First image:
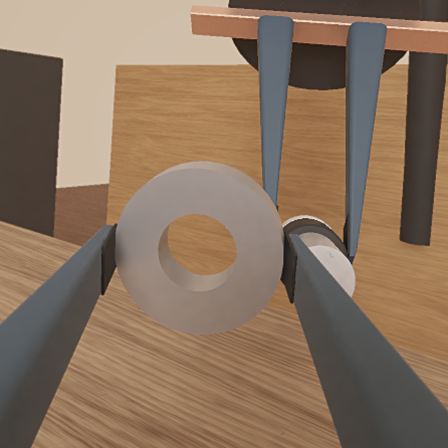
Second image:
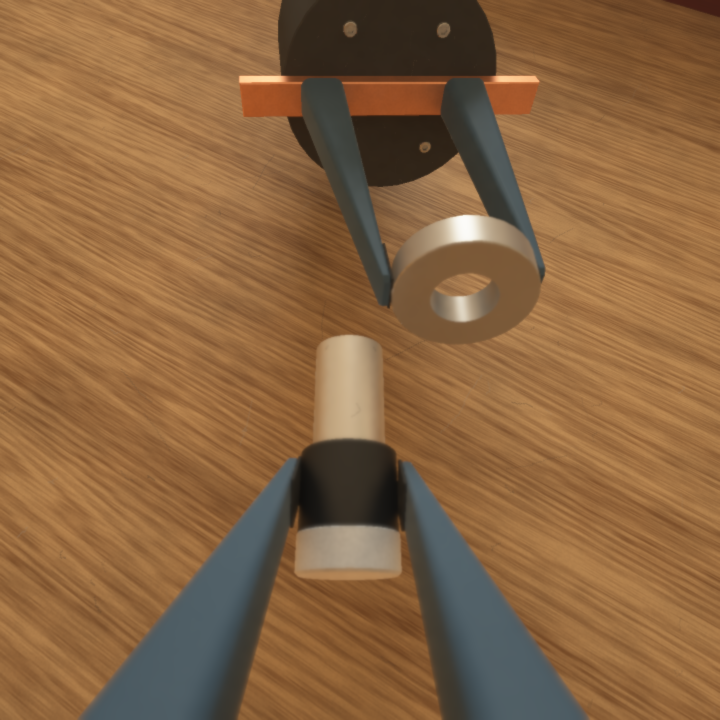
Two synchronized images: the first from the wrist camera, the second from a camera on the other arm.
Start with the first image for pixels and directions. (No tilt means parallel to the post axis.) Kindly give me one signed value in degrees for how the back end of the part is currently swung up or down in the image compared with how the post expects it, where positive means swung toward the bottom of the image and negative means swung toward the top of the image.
+10°

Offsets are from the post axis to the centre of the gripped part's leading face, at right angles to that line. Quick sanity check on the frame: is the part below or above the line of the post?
Above

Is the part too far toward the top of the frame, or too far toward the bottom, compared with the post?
Too far toward the top

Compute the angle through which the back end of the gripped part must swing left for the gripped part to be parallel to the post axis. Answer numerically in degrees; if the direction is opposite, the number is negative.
-3

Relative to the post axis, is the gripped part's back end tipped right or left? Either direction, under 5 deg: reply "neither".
neither
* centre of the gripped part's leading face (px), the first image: (203, 239)
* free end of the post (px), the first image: (320, 279)
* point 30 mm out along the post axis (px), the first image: (337, 313)
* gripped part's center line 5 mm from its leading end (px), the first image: (200, 246)
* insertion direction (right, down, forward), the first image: [0.08, 0.07, 0.99]
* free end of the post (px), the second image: (349, 351)
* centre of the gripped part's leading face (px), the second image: (464, 298)
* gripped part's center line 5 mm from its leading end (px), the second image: (462, 284)
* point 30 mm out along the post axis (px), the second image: (350, 257)
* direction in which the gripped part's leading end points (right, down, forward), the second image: [-0.02, 0.79, -0.61]
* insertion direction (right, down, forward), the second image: [0.00, 0.89, -0.45]
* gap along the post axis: 11.1 mm
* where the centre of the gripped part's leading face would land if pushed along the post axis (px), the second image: (469, 337)
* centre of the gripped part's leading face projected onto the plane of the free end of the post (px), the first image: (208, 233)

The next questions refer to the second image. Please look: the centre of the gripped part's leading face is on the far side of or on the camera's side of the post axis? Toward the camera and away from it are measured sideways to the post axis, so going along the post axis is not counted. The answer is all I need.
camera's side

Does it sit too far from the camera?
No.
